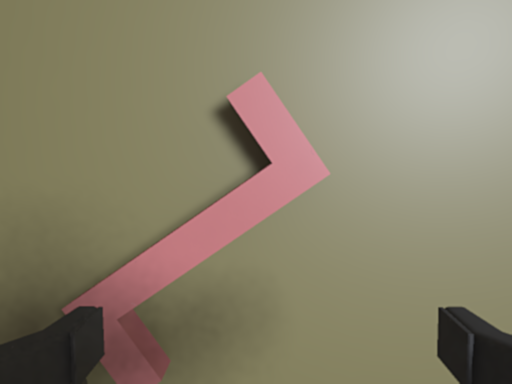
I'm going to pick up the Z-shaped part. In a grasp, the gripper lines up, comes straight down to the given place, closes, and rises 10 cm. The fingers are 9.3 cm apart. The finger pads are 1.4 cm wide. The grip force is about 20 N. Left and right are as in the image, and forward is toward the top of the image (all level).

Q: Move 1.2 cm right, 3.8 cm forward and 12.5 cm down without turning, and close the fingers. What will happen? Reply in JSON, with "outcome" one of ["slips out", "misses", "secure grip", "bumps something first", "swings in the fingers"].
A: {"outcome": "secure grip"}

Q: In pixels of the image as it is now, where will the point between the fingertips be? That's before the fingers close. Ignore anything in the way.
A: (290, 172)
